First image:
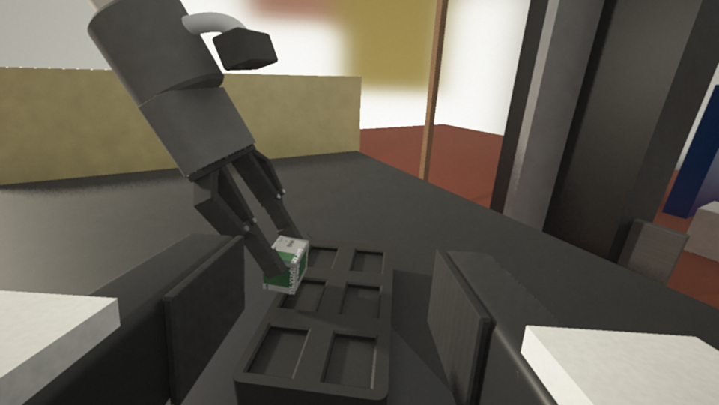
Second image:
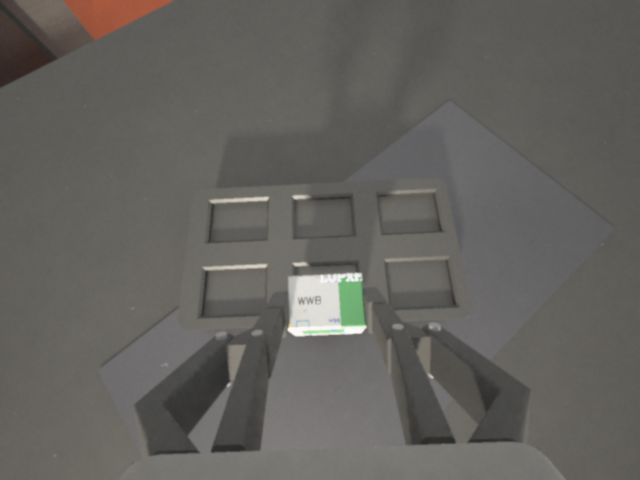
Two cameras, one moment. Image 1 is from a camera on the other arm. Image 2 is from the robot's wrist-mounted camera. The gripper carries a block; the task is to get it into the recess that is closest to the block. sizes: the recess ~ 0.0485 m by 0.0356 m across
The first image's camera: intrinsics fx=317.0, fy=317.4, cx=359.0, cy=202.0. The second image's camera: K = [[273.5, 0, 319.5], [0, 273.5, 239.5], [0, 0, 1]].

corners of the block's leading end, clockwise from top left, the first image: (279, 265), (305, 270), (293, 294), (264, 289)
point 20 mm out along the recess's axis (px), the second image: (326, 282)
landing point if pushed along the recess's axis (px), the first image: (286, 290)
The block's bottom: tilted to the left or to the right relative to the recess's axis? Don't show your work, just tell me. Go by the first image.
left
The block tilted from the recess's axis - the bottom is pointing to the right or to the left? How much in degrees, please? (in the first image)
left, 6 degrees
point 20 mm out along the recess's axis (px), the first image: (303, 276)
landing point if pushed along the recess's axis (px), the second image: (327, 312)
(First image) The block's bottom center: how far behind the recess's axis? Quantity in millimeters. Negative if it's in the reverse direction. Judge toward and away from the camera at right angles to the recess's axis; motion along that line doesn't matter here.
7.0
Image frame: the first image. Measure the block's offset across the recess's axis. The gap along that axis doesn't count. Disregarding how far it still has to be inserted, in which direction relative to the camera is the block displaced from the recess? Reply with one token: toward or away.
away
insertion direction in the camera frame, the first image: [-0.03, 0.93, 0.37]
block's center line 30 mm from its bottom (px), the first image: (287, 254)
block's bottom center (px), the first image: (286, 279)
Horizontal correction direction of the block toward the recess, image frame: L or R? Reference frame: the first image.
R
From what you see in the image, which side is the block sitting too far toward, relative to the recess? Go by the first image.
The left
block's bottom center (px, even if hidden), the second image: (326, 311)
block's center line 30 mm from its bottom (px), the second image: (326, 302)
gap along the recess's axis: 13.7 mm
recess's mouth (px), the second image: (326, 286)
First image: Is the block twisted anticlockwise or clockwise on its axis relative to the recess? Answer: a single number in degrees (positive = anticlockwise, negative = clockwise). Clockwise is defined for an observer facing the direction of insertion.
0
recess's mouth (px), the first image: (304, 292)
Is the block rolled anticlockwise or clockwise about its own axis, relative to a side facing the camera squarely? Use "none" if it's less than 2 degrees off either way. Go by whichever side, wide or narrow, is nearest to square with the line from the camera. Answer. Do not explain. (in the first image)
clockwise
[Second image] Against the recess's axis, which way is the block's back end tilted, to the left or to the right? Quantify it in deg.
left, 1 degree
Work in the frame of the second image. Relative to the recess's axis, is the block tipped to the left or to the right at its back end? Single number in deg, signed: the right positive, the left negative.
-1
